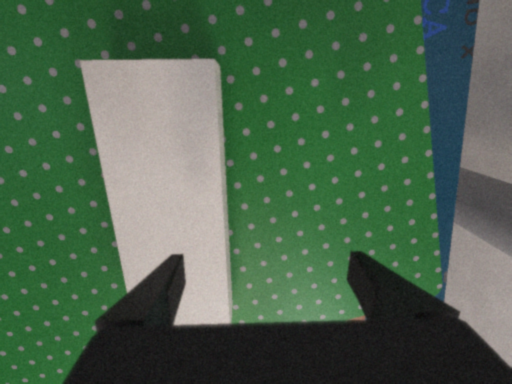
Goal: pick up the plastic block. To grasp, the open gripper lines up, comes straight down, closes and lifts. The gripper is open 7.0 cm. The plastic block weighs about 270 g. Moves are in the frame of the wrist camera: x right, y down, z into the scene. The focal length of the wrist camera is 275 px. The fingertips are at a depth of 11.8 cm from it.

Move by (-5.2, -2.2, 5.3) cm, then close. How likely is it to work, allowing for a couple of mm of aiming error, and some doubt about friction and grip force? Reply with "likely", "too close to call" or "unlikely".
likely

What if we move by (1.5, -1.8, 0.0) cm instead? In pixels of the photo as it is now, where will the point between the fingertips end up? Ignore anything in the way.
(302, 224)

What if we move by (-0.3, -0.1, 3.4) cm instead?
(259, 249)
